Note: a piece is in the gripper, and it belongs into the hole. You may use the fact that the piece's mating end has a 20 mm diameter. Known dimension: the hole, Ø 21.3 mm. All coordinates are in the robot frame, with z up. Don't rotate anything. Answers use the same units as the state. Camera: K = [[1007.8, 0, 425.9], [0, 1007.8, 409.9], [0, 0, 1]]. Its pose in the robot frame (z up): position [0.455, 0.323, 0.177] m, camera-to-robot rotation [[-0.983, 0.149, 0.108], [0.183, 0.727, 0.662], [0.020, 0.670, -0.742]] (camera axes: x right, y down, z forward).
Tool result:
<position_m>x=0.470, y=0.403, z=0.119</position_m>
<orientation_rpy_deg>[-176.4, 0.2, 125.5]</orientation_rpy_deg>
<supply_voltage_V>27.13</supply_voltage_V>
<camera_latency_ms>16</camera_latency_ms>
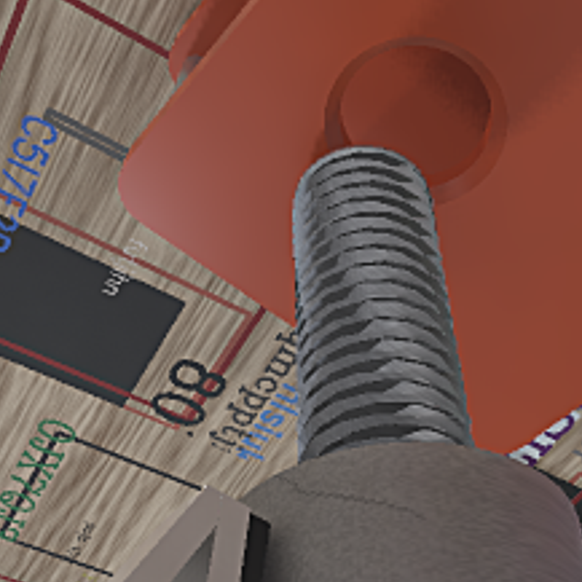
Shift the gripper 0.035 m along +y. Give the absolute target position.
x=0.470, y=0.438, z=0.119
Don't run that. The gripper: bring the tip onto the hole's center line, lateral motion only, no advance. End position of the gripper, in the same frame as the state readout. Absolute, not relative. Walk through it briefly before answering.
Now at x=0.470, y=0.403, z=0.119
Move by x=-0.009, y=-0.008, z=0.000
x: 0.470 - 0.009 = 0.461
y: 0.403 - 0.008 = 0.395
z: 0.119 + 0.000 = 0.119
So: x=0.461, y=0.395, z=0.119
